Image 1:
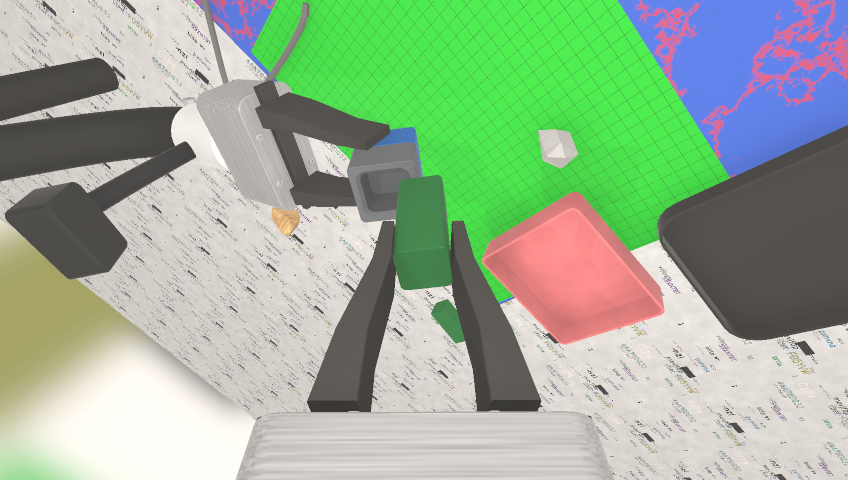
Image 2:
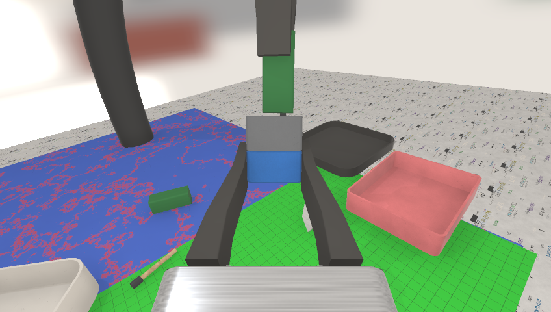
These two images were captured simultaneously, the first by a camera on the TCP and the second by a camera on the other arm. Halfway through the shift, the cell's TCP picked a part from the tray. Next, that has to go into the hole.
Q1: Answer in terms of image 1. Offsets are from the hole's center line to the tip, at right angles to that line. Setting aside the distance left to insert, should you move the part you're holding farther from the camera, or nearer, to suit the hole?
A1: Farther
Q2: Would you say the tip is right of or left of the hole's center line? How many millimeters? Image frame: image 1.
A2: right, 19.4 mm
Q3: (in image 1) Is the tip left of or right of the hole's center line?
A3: right
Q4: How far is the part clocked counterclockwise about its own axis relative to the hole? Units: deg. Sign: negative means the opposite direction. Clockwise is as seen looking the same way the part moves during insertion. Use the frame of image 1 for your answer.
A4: +1
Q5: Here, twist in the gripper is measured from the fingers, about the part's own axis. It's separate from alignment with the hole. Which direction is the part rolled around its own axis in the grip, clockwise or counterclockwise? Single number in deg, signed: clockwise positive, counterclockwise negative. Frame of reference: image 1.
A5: -9
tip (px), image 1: (423, 195)
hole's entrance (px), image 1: (386, 193)
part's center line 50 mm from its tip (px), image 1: (423, 261)
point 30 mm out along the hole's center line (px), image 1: (381, 228)
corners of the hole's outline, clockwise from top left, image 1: (358, 176), (405, 170), (412, 209), (368, 214)
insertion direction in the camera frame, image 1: [0.00, -0.64, 0.77]
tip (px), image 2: (277, 113)
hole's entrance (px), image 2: (274, 116)
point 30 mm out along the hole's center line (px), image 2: (274, 69)
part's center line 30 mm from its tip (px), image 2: (277, 71)
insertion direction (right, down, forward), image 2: [0.00, 0.99, 0.16]
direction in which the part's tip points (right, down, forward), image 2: [-0.01, 0.99, 0.16]
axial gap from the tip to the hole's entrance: 2.3 mm
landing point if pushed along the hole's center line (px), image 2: (277, 116)
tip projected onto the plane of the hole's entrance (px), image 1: (423, 193)
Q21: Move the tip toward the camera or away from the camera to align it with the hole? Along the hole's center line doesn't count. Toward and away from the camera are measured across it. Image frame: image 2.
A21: toward
